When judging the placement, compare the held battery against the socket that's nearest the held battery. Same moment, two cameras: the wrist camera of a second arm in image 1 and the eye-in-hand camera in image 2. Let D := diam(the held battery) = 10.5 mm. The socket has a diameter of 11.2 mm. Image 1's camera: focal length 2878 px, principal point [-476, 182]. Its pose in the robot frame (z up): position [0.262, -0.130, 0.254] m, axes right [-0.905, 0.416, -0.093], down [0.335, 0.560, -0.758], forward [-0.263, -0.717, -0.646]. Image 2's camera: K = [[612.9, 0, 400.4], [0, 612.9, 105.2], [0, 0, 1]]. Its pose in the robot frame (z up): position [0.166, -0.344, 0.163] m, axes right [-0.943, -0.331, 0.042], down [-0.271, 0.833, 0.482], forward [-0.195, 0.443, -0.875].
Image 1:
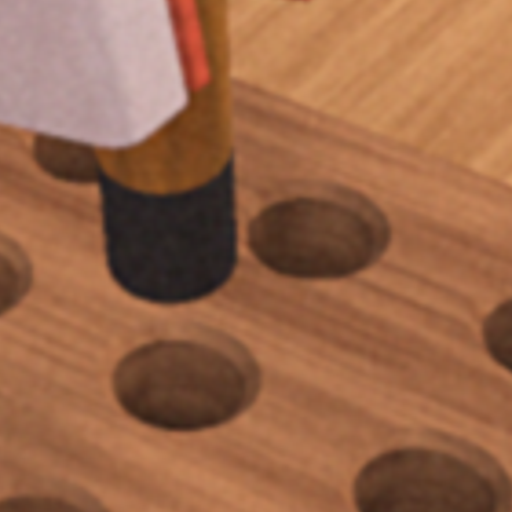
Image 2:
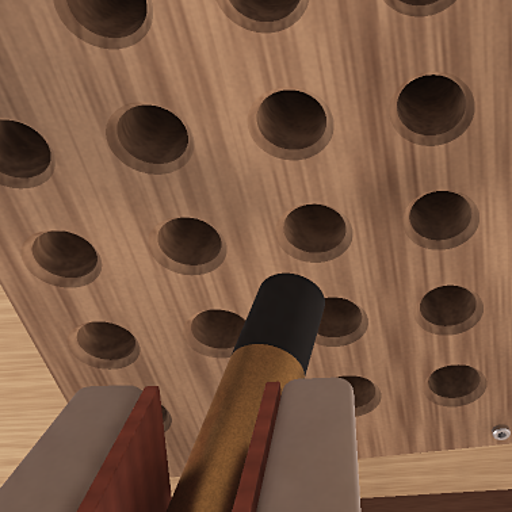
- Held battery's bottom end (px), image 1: [171, 258]
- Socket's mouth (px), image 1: [178, 374]
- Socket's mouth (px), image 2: [314, 233]
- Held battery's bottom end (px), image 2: [292, 296]
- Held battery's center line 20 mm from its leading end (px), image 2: [251, 414]
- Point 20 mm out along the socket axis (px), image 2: [303, 323]
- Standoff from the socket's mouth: 15 mm
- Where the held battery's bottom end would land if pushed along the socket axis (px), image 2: [301, 233]
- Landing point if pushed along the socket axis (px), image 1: [162, 387]

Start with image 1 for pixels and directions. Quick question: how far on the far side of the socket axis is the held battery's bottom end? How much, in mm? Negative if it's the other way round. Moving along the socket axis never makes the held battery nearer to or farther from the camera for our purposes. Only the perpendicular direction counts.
-2

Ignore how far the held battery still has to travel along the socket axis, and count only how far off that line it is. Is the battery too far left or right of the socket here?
left

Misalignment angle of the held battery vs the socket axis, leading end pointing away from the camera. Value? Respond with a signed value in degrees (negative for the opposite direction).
6.7

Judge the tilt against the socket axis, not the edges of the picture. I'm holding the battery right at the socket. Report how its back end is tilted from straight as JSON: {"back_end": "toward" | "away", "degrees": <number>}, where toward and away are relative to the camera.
{"back_end": "toward", "degrees": 6.7}

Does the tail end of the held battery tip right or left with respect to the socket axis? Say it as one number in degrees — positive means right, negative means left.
-5.0
